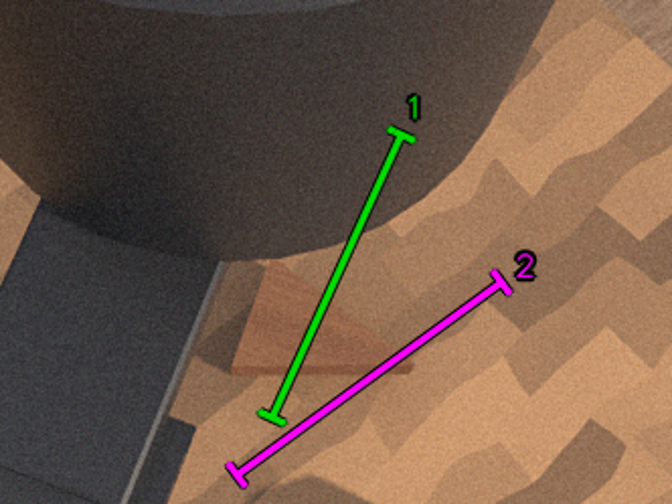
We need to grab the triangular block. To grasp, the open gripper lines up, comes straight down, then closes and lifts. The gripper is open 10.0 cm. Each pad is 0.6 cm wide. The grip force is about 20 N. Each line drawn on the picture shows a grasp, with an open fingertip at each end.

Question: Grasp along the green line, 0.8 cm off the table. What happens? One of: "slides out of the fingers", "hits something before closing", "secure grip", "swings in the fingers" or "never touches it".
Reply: secure grip
